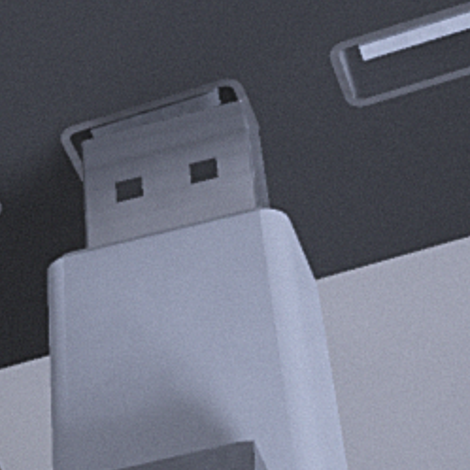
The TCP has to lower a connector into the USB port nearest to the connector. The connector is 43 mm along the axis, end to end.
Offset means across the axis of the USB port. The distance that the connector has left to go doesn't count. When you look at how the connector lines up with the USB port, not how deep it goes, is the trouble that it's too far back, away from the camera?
No
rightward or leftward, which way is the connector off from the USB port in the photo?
rightward
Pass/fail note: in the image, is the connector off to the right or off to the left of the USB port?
Off to the right
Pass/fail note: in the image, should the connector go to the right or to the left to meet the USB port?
To the left
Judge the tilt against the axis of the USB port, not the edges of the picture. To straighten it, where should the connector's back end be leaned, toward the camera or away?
It should be leaned toward the camera.
